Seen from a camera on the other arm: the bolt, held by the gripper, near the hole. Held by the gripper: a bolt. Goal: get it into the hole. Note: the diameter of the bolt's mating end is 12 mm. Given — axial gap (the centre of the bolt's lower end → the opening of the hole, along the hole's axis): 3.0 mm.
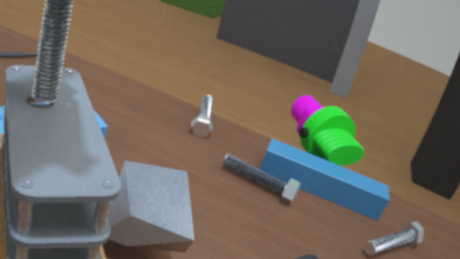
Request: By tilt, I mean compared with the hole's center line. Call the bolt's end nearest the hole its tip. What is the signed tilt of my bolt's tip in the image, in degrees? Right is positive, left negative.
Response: -2.1°
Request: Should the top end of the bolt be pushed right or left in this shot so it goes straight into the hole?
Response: Left.
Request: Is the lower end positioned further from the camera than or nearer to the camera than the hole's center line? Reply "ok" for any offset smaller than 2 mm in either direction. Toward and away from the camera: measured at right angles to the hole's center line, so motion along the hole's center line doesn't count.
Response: ok
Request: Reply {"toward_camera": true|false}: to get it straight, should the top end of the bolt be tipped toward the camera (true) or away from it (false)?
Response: {"toward_camera": true}
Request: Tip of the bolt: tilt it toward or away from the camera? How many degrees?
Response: Away, 2.2°
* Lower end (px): [44, 97]
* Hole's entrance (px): [40, 101]
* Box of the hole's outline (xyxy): [26, 95, 54, 108]
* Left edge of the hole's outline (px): [26, 100]
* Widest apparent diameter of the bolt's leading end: 25 px
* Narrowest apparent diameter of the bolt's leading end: 11 px
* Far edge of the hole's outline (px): [40, 95]
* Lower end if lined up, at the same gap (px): [40, 96]
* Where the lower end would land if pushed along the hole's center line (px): [43, 103]
